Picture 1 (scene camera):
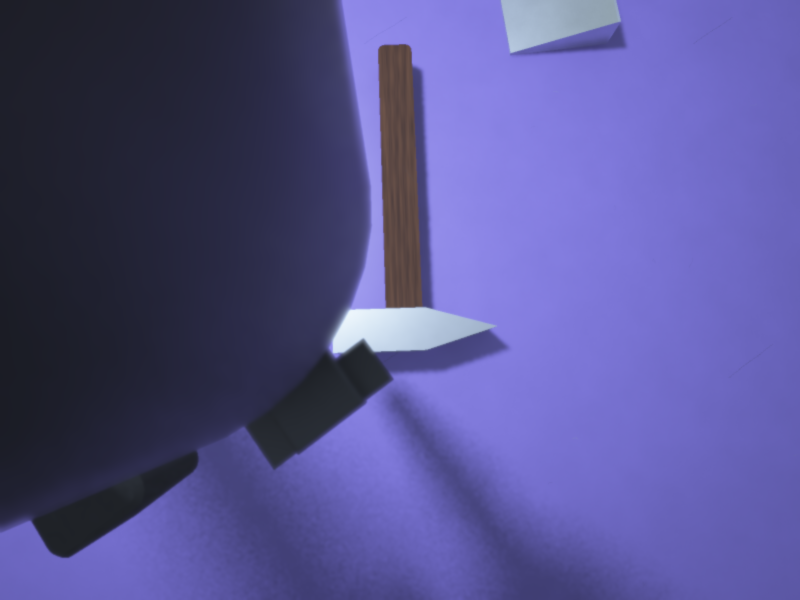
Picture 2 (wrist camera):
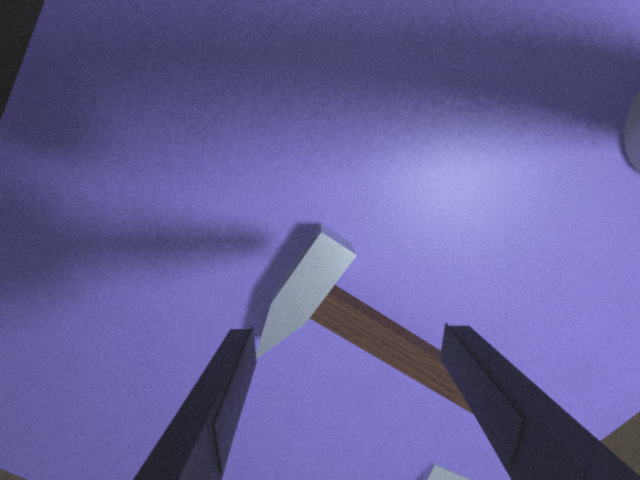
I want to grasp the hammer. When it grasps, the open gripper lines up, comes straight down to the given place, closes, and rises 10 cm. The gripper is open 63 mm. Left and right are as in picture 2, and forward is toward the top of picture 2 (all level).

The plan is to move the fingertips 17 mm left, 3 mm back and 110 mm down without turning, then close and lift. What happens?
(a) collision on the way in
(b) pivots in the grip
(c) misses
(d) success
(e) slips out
a
